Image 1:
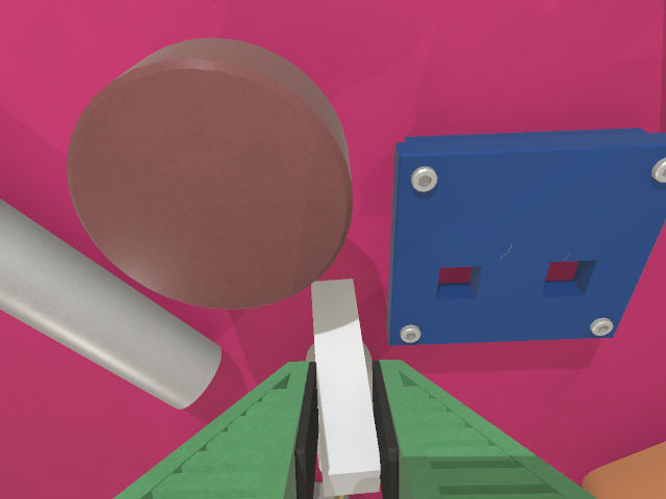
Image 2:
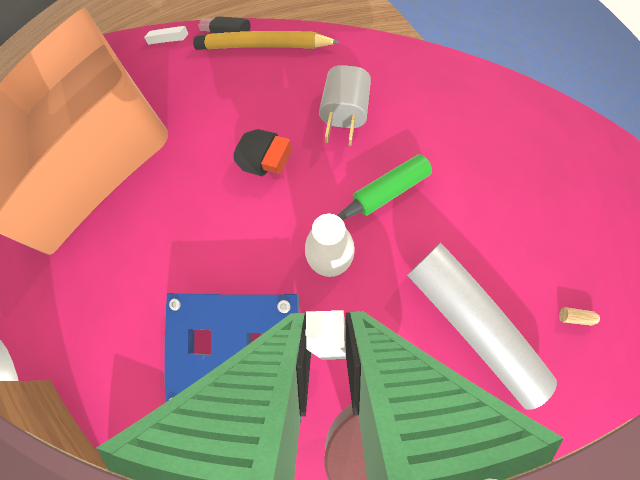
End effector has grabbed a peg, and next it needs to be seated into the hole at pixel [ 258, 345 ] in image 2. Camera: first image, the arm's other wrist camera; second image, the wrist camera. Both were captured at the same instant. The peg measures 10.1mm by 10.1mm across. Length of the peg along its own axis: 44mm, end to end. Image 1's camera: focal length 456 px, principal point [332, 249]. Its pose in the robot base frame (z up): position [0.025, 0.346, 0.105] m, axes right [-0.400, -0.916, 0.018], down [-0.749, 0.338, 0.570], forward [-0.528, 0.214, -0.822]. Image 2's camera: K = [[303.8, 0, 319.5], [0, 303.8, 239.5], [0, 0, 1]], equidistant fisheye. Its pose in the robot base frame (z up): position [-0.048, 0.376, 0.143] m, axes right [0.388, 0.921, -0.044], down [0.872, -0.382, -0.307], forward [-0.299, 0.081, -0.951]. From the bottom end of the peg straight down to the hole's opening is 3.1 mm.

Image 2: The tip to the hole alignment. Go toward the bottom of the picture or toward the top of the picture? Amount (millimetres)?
0.0 mm
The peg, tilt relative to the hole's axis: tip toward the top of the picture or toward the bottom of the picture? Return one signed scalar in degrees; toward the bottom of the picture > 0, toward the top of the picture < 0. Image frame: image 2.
8
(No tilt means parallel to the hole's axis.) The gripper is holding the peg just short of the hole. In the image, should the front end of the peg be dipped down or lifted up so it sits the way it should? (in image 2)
up
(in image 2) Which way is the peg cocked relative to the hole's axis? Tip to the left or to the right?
right
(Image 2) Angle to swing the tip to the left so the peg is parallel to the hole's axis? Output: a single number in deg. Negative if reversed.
3
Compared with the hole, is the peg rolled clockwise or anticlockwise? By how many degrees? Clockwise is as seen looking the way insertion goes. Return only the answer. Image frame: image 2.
0°
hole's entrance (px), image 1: [458, 283]
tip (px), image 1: [332, 294]
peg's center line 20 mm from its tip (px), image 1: [339, 363]
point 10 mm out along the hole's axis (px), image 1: [468, 310]
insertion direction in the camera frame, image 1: [-0.02, -0.57, 0.82]
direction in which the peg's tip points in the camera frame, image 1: [-0.08, -0.68, 0.73]
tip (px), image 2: [334, 347]
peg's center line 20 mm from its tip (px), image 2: [331, 340]
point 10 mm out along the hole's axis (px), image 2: [252, 345]
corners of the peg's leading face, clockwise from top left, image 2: [321, 335], [346, 334], [347, 358], [321, 359]
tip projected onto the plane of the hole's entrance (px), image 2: [334, 346]
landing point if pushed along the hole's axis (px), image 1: [332, 286]
